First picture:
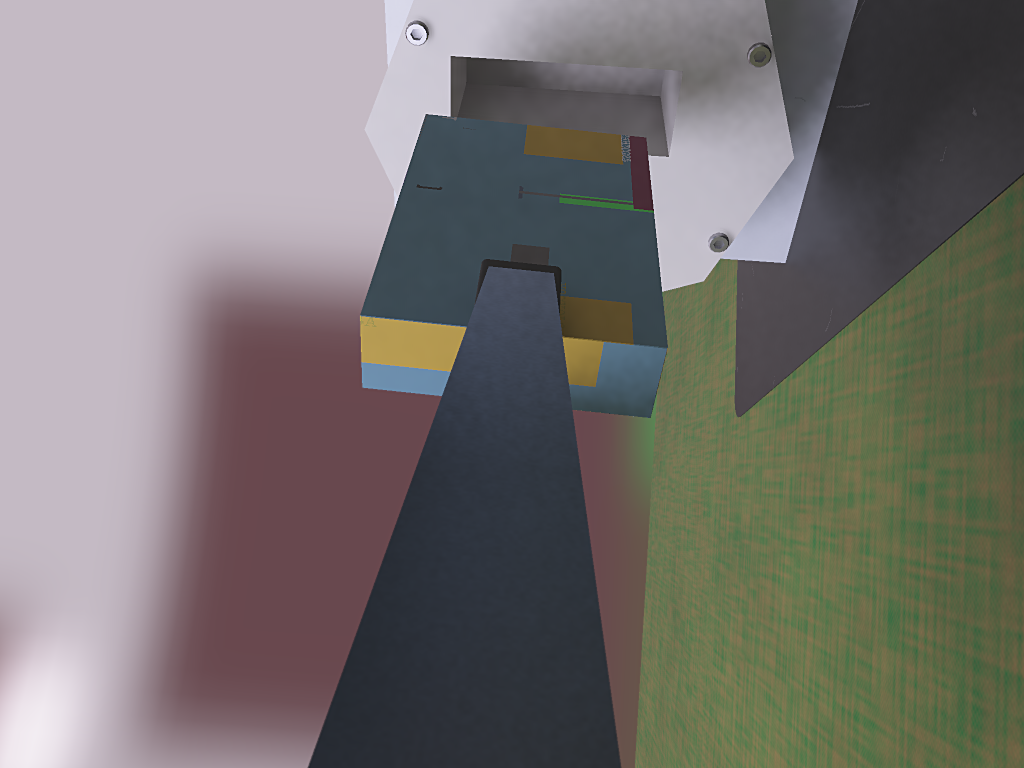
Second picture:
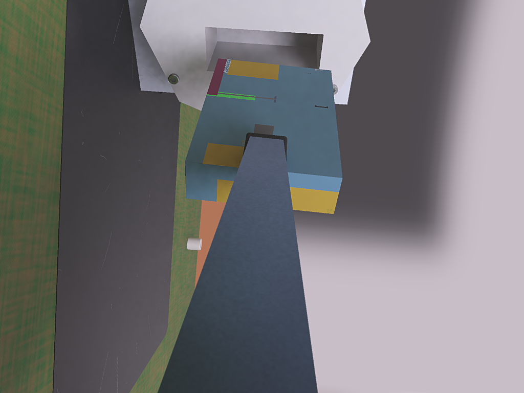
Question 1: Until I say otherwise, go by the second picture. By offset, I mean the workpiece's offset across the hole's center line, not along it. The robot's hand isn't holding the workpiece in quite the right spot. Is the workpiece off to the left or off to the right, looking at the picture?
It's off to the right.
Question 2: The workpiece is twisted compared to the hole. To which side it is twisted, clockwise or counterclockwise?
Clockwise
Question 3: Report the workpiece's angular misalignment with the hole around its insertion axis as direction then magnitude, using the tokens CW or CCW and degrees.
CW 2
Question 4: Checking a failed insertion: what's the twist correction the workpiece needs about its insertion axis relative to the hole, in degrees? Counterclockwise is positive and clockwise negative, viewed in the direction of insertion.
2°
